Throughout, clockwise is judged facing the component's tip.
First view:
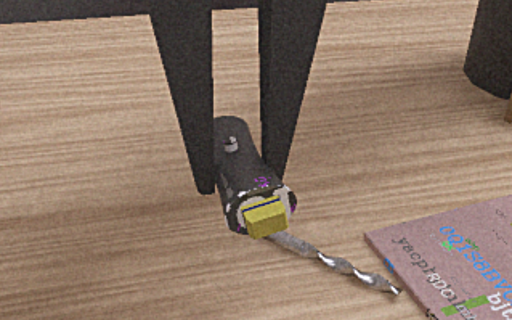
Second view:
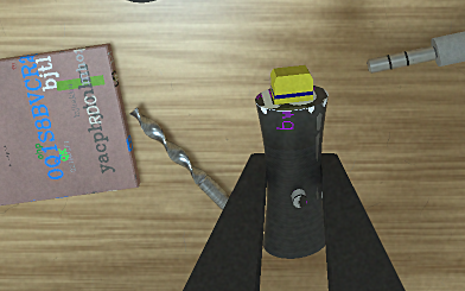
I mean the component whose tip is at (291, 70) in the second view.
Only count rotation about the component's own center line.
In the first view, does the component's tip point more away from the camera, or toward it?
toward

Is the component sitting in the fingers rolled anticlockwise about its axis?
yes
